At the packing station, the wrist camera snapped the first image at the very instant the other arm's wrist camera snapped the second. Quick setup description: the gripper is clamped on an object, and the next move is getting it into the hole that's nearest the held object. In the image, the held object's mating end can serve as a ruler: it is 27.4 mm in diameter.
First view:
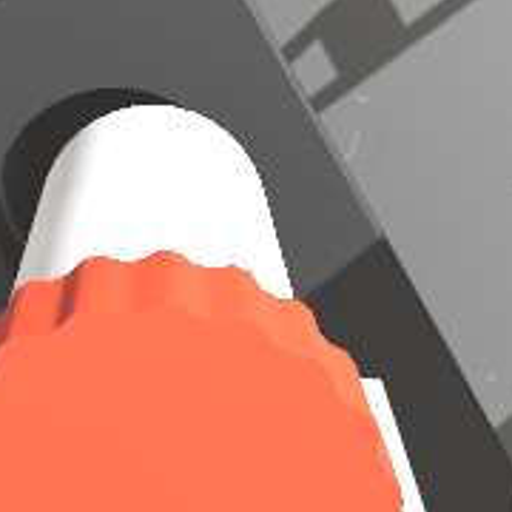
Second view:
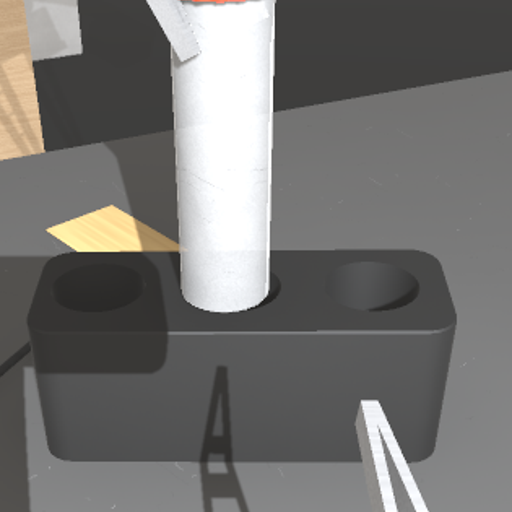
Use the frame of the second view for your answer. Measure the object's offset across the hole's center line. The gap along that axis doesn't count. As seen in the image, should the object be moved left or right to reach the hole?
Right

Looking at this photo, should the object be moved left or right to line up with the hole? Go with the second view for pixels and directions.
It should be moved right.

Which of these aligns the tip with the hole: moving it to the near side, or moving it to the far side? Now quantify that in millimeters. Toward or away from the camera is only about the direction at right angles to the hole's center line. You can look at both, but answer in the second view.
3.5 mm to the far side

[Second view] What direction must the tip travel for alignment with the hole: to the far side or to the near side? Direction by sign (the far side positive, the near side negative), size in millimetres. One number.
3.5
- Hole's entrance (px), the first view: (117, 213)
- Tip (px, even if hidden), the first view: (153, 217)
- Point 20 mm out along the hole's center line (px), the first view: (113, 251)
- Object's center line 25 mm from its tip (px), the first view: (153, 266)
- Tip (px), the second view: (225, 291)
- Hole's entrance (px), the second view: (233, 286)
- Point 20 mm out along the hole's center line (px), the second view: (233, 228)
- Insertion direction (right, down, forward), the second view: [0.03, 0.76, 0.65]
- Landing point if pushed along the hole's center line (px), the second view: (225, 292)
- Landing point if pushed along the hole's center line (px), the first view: (153, 217)
